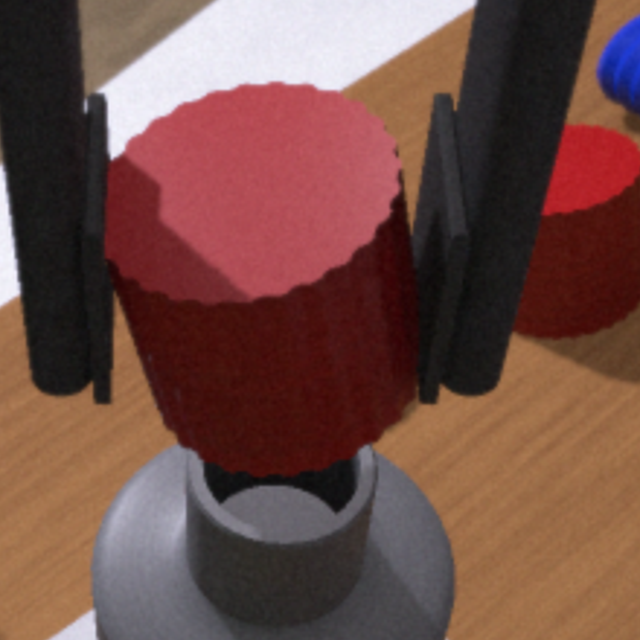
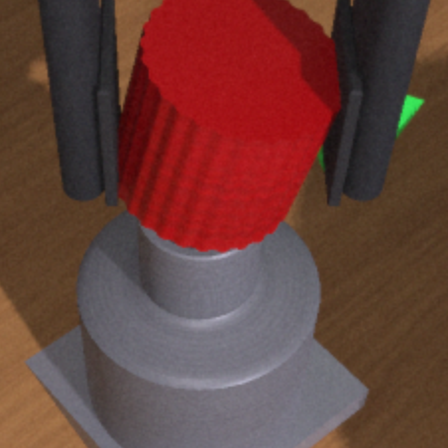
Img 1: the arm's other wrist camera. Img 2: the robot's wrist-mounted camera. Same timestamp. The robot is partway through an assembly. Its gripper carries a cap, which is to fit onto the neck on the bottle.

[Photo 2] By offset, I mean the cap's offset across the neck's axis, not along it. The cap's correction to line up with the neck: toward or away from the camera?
Away
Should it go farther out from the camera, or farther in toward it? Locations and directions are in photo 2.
Farther out from the camera, 3.4 mm.
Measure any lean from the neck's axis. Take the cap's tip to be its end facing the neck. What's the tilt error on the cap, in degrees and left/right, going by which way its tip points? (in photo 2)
12° left
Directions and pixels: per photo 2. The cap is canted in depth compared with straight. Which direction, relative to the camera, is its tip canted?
Away from the camera
